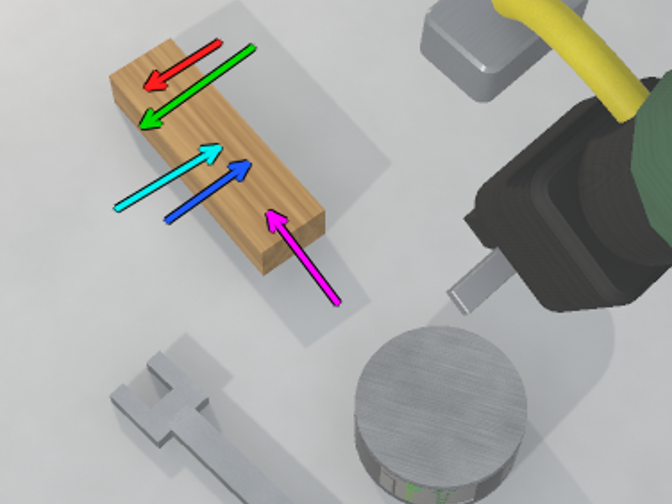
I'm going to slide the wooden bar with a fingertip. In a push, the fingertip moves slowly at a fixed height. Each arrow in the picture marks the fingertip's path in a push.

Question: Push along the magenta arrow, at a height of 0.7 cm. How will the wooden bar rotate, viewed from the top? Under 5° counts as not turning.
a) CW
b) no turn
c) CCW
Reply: b
